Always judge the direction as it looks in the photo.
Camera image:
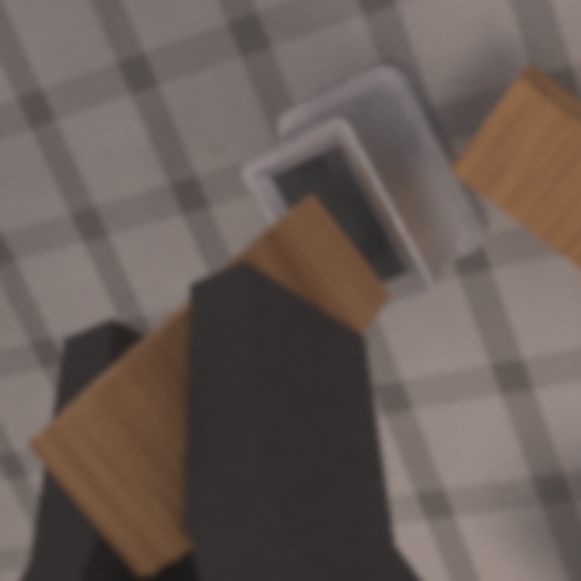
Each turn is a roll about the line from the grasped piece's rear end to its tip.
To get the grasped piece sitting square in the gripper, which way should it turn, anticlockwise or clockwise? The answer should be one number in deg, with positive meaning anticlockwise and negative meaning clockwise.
-10.8
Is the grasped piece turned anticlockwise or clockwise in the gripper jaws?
Anticlockwise
